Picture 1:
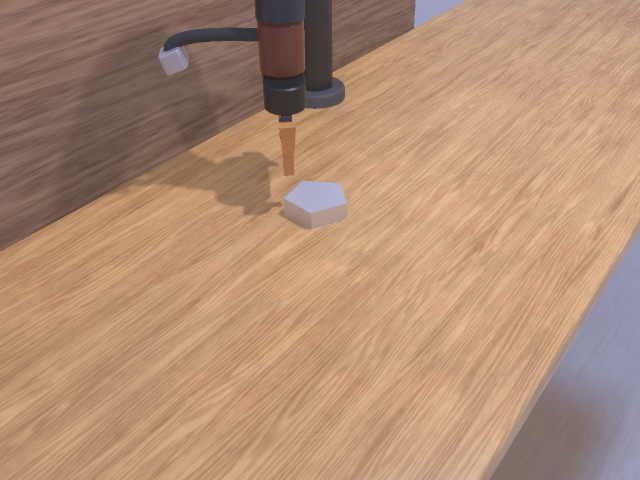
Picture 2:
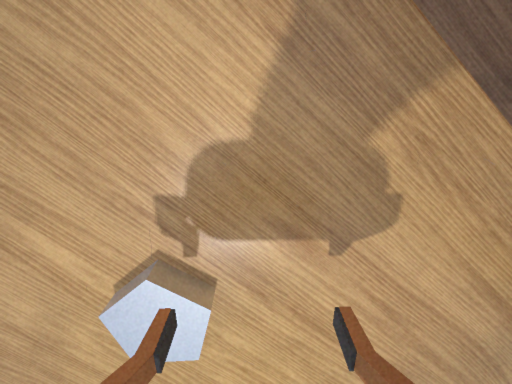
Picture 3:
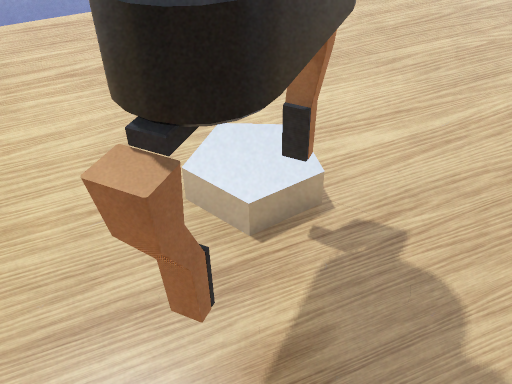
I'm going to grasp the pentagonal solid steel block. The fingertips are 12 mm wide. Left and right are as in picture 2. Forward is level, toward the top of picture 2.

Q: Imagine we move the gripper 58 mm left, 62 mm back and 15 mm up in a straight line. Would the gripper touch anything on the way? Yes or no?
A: No
